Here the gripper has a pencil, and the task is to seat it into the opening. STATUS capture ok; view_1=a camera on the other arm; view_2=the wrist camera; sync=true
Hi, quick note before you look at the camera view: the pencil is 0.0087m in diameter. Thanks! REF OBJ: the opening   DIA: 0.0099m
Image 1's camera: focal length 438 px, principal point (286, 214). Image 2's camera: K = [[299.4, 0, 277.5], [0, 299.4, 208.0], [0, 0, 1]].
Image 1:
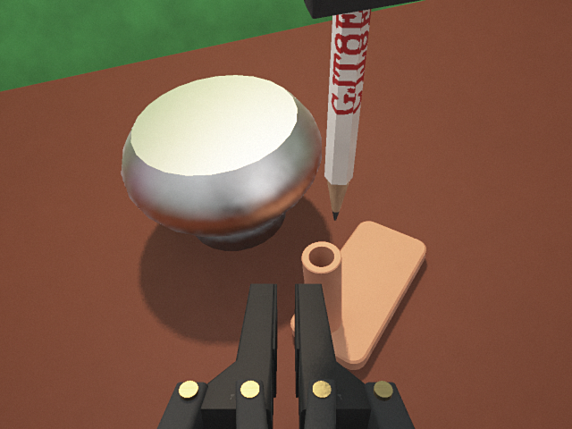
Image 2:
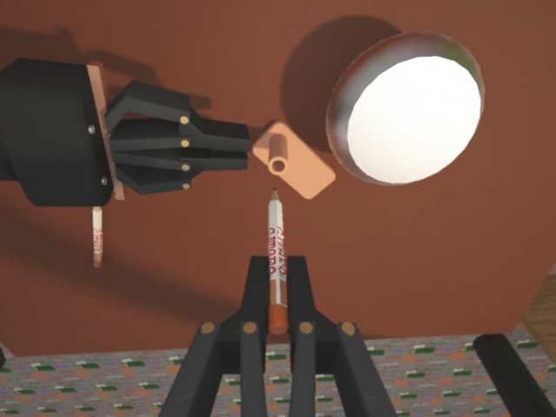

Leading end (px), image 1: (335, 219)
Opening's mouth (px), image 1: (321, 256)
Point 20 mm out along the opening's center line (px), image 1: (319, 221)
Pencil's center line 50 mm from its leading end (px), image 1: (345, 85)
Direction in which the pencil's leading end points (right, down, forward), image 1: [0.02, 0.71, 0.71]
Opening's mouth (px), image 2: (278, 166)
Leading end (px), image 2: (274, 187)
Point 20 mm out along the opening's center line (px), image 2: (278, 179)
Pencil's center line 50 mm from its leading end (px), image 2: (275, 239)
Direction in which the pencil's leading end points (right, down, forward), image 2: [-0.03, -0.63, 0.78]
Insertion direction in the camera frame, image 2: [0.00, -0.57, 0.82]
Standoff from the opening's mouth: 0.0227 m
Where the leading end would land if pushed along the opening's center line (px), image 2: (274, 172)
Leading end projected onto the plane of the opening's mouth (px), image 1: (335, 259)
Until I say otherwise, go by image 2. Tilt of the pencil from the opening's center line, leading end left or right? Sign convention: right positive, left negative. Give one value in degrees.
-1.5
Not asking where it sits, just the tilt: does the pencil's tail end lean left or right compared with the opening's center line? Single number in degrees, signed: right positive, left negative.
1.5
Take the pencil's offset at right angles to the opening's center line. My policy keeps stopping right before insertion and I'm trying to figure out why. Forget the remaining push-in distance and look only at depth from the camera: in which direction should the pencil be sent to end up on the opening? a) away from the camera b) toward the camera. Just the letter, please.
b
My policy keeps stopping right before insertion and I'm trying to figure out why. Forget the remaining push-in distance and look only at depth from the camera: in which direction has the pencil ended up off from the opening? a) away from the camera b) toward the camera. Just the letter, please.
a
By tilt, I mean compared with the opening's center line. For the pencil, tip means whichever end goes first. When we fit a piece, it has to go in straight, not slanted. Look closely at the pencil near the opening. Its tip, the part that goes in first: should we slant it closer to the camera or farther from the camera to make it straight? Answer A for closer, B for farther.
B
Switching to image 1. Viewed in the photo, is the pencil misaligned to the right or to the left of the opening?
Right
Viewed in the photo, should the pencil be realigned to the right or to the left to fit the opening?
Left
